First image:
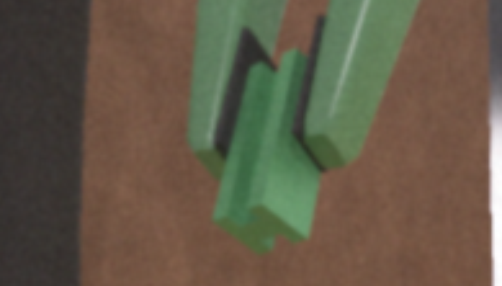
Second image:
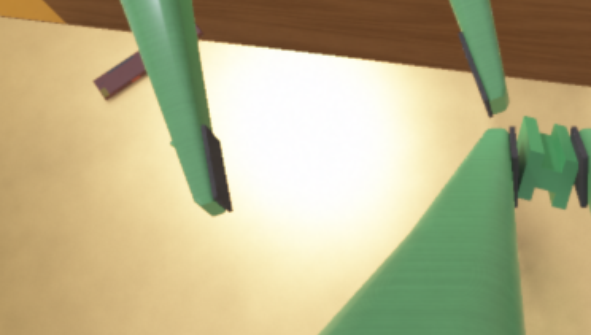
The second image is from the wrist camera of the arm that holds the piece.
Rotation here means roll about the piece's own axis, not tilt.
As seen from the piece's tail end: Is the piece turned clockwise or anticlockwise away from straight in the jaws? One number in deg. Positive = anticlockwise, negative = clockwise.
-15

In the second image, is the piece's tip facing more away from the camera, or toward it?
Away
